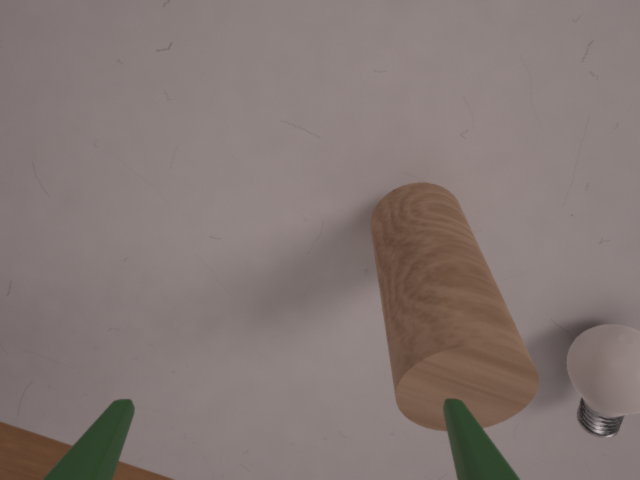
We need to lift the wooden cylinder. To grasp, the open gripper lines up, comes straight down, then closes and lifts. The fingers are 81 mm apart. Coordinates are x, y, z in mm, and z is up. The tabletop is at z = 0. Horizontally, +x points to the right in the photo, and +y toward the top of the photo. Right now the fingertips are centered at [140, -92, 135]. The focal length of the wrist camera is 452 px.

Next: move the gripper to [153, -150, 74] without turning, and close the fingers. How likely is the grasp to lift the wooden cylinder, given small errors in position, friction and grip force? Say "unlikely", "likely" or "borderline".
unlikely
